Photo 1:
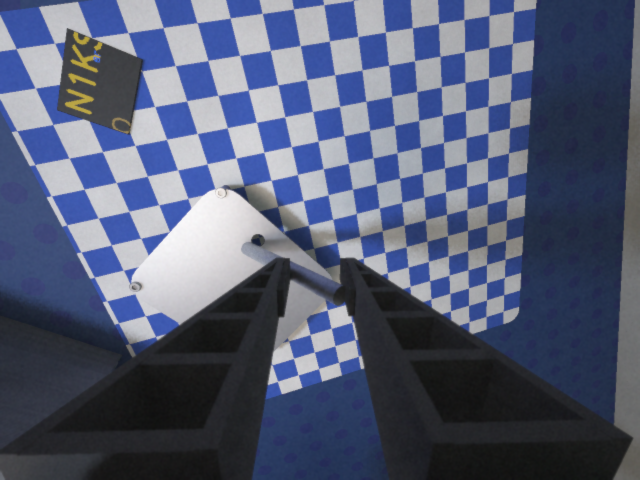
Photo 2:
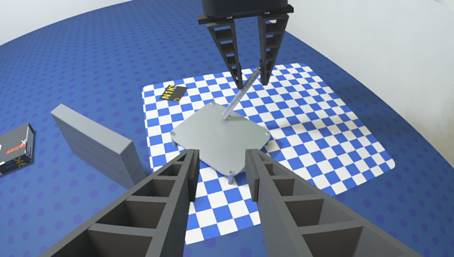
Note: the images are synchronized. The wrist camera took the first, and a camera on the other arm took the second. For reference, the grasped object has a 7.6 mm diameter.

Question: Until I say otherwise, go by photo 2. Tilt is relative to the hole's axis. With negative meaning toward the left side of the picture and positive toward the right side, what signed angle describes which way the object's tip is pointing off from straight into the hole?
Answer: -29°
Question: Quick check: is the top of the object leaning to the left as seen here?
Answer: No.
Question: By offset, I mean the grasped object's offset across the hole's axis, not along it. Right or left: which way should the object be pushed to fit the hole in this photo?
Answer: It should be pushed to the right.
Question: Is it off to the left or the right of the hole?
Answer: left
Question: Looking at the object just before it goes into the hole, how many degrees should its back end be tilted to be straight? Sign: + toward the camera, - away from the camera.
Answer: +6°
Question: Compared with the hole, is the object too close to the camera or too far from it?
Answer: Too close
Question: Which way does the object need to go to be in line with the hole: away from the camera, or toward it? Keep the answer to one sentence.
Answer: It needs to go away from the camera.
